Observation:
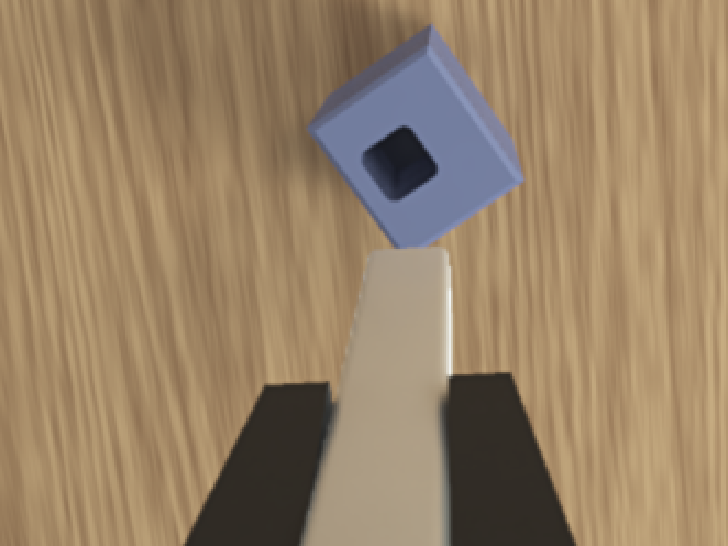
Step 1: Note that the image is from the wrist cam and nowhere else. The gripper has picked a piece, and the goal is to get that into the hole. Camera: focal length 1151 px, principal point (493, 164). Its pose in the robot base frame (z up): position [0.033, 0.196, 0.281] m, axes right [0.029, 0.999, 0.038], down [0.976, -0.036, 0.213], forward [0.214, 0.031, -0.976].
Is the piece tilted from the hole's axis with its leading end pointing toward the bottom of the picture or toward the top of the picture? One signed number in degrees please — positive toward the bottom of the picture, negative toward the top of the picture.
0.0
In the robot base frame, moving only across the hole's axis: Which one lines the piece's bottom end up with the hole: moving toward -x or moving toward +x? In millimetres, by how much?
-x, 0.5 mm
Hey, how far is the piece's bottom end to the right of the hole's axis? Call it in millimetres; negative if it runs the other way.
4.8
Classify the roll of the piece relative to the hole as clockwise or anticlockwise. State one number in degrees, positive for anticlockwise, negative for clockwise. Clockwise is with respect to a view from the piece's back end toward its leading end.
-32.2
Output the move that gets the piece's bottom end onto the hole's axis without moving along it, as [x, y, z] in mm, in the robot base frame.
[-0.5, -4.8, 0.0]
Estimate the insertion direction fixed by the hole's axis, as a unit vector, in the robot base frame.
[0.00, 0.00, -1.00]
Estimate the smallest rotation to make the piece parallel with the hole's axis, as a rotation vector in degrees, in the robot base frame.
[0, 0, 0]
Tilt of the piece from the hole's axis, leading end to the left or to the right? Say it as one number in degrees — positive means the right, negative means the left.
0.0
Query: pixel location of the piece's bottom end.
(409, 286)
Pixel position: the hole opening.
(399, 164)
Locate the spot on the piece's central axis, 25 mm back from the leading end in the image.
(402, 353)
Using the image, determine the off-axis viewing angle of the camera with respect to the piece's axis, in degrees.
18.4°
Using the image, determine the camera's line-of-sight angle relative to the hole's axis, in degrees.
12.5°
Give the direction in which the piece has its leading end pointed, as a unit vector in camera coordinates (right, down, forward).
[-0.04, -0.21, 0.98]
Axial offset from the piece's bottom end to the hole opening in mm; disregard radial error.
Hard to tell when looking along the axis: about 67 to 92 mm. A look from the side would settle it.
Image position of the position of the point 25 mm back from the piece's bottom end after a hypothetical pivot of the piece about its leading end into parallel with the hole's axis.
(402, 353)
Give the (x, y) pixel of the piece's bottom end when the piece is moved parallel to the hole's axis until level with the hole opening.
(422, 165)
